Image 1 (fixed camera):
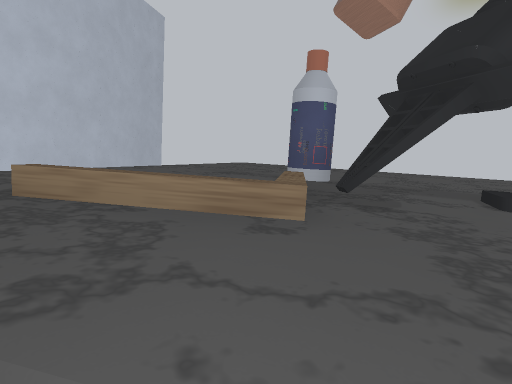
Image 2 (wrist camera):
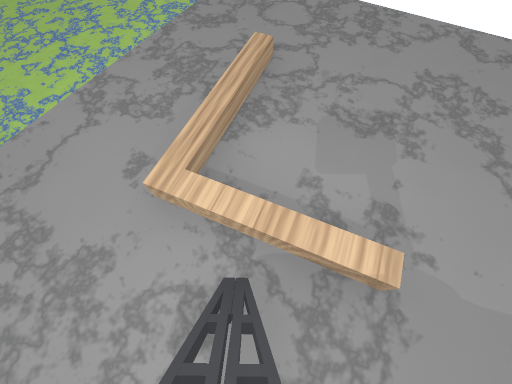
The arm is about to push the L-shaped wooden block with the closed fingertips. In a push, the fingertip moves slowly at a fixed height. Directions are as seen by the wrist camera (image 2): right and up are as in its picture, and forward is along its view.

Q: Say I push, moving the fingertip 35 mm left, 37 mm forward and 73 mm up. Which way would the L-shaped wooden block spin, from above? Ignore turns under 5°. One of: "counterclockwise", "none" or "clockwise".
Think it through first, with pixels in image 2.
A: The push goes from (236, 281) to (186, 143).
In image 2, it goes mostly up.
The center of mass is at (242, 148).
The push's line passes left of the center of mass.
Pushing up, left of the center of mass, turns it clockwise.
Answer: clockwise
